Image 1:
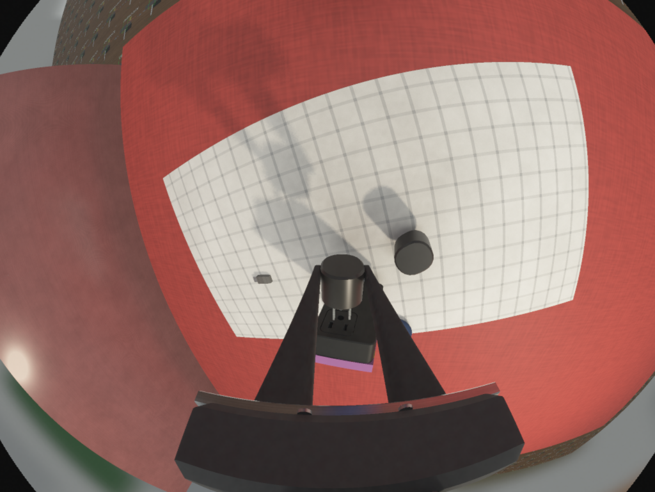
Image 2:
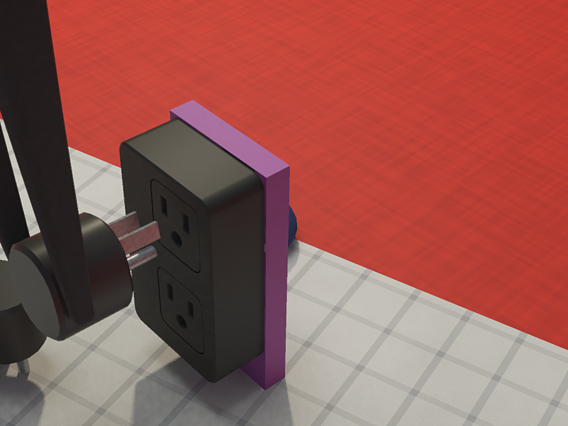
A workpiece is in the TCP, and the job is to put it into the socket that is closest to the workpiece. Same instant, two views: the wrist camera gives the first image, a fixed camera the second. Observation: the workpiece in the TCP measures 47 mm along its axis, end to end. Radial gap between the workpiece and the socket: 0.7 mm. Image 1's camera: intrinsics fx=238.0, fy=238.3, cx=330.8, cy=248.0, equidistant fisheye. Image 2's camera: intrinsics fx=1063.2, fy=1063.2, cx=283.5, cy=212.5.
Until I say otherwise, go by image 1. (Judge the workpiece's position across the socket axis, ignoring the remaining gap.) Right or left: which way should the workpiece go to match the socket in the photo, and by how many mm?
Left, 1 mm
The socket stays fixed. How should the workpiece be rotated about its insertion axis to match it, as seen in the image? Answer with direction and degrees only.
clockwise 14 degrees
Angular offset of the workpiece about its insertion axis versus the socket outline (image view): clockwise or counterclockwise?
counterclockwise
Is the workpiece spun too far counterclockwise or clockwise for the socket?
Counterclockwise
